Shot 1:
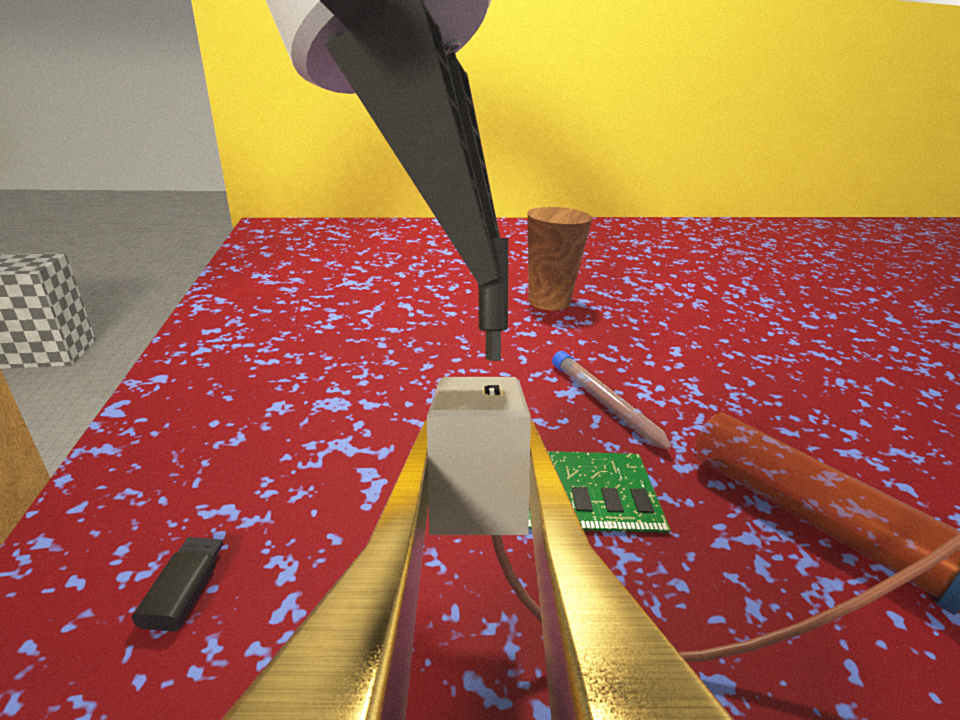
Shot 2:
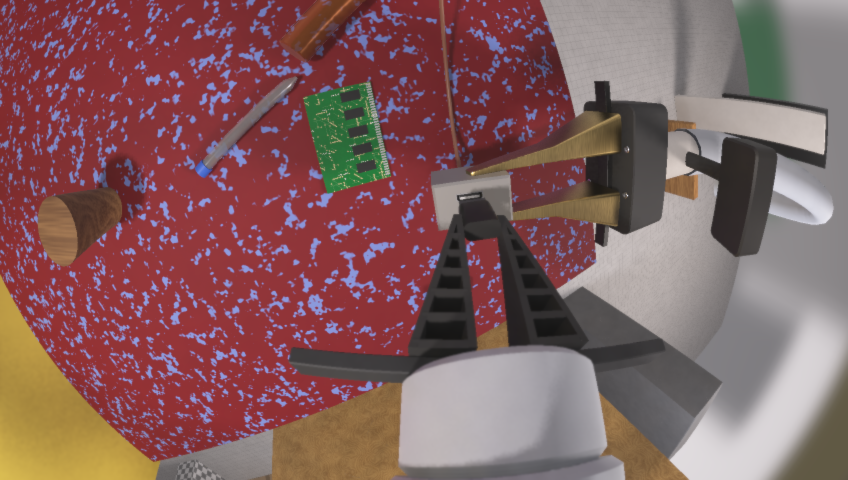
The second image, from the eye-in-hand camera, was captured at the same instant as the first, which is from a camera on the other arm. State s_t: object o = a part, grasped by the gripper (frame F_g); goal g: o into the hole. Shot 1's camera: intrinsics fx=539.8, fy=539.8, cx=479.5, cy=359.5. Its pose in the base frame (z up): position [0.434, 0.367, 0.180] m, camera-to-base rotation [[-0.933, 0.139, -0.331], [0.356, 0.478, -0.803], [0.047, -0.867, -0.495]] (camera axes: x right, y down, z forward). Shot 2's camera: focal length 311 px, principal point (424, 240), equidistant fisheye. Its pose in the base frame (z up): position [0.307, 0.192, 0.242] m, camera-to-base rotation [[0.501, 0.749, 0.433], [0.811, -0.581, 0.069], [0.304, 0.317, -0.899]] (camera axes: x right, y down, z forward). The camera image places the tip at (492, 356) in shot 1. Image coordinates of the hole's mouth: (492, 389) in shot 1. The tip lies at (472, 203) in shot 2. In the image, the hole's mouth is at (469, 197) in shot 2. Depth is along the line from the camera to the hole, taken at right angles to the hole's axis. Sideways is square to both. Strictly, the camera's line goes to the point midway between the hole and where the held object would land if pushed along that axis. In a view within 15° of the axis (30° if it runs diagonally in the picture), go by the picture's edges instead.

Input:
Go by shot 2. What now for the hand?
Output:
It's lined up and straight, so push it straight in.
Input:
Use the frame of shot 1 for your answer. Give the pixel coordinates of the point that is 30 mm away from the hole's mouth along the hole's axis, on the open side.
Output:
(492, 292)
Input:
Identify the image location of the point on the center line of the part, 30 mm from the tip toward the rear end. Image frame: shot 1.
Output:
(492, 257)
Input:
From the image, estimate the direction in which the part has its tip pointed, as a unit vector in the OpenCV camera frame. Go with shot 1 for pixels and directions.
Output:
[0.00, 0.98, 0.18]
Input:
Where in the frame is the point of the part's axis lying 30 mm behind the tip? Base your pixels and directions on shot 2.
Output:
(480, 225)
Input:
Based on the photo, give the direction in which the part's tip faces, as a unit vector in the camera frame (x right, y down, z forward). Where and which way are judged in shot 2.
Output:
[0.01, -0.43, 0.90]
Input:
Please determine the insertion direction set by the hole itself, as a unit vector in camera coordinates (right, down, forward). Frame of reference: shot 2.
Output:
[0.02, -0.43, 0.90]
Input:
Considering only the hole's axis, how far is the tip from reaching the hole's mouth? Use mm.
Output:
10 mm
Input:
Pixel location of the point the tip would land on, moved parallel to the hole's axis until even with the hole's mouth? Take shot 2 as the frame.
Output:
(469, 197)
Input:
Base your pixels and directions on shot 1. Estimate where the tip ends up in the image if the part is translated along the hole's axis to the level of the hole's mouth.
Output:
(492, 389)
